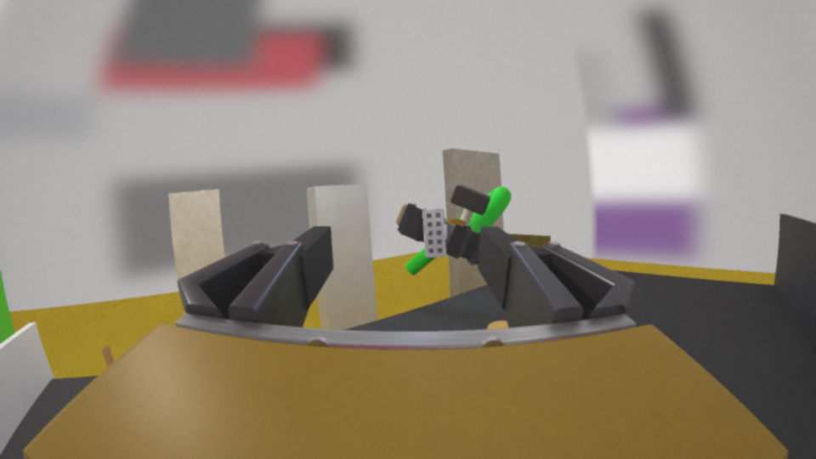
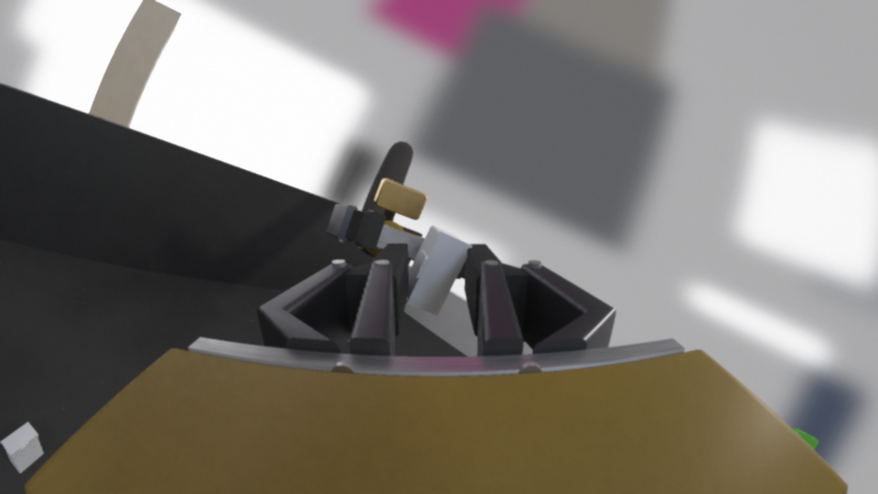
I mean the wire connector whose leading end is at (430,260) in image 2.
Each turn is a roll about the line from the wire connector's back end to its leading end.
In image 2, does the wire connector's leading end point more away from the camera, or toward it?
Away

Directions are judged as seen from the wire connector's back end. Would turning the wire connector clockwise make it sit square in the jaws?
No

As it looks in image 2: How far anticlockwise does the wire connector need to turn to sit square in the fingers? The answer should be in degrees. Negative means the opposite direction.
26

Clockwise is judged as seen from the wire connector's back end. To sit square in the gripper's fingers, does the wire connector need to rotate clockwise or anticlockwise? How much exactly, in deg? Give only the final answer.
Anticlockwise, 26 deg
